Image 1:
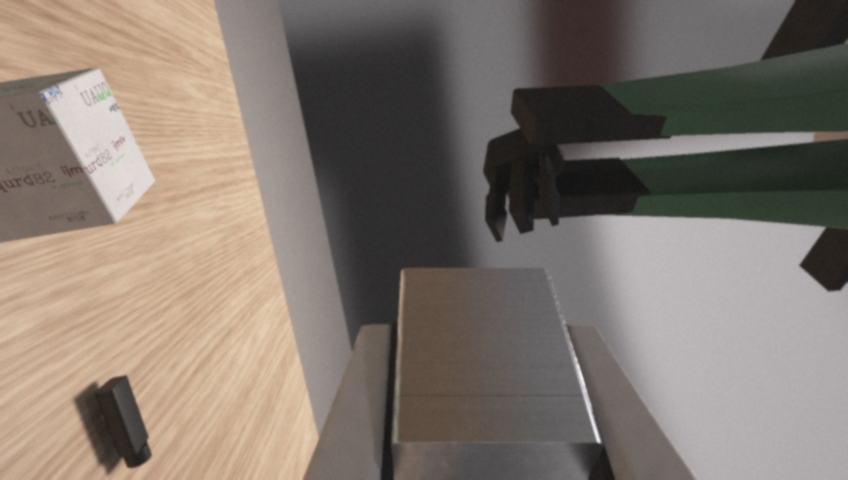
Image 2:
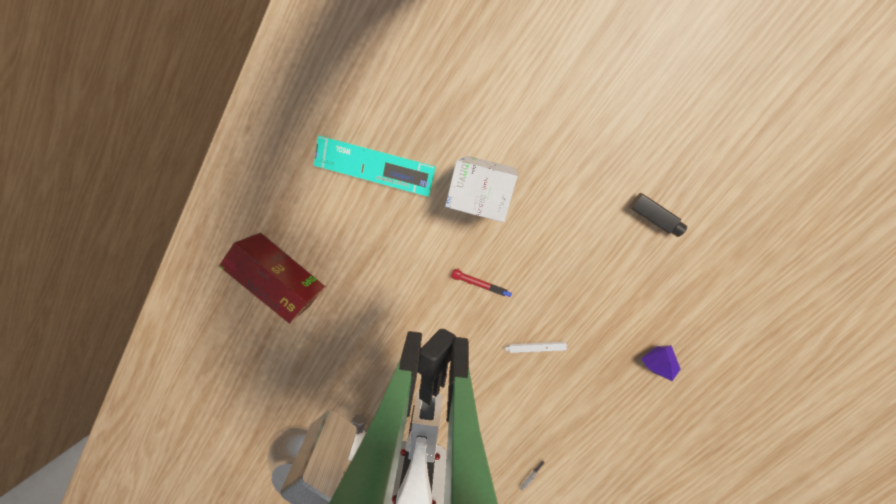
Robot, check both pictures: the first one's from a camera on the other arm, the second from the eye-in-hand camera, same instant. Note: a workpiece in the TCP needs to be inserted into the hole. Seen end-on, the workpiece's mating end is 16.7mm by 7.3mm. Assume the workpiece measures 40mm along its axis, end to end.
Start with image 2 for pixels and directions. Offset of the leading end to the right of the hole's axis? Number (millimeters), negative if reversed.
1.4
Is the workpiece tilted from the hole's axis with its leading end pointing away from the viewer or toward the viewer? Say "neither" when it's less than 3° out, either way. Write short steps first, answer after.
Leading end at (432, 392)
30 mm back along its center line: (436, 355)
If it were straight, that would be at (437, 348)
The difference has a component of 7.0 px toward the viewer
At about 1.27 px/mm, that's 7.0 / 1.27 = 5.5 mm
Its back end leans asin(5.5 / 30) = 11° that way, so its leading end points away from the viewer
Final answer: away
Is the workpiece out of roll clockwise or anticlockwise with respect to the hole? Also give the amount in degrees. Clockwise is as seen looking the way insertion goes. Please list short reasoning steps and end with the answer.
Across its leading end, its midline runs from (426, 388) to (437, 395)
Matched to the hole, that would run from (425, 391) to (438, 393)
So it's rolled about 29° clockwise
Final answer: 29° clockwise
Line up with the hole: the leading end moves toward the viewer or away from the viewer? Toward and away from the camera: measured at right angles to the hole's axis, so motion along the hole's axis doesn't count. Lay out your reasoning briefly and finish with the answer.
Image 2: leading end at (432, 392), hole at (427, 408)
Image 1: leading end at (521, 221), hole at (472, 300)
Let g be the gap along the axis, d the offset away from image 2's camera, and s the offset to the right in image 2
s ≈ 1.4 mm
In image 2 it looks 8.2 mm out along the axis: 0.69 g + 0.72 d = 8.2
In image 1 it looks 13.0 mm across the axis (right is positive): -0.99 d - 0.15 s = 13.0
Solving: g = 25.8 mm, d = -13.3 mm
Final answer: away
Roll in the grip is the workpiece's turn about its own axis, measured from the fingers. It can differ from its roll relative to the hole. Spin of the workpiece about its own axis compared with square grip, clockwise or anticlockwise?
clockwise
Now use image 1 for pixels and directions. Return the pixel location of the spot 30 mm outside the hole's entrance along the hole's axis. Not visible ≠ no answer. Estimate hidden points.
(461, 205)
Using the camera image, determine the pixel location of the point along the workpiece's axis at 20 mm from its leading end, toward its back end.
(522, 177)
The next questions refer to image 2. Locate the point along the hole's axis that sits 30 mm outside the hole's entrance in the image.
(432, 369)
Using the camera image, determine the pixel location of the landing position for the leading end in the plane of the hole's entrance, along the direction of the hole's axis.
(427, 426)
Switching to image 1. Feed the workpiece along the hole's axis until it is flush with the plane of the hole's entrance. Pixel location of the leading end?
(544, 305)
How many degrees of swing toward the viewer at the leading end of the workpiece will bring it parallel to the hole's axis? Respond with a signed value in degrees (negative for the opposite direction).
-3
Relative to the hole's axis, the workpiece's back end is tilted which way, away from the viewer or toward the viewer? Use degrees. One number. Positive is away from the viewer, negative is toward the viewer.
3
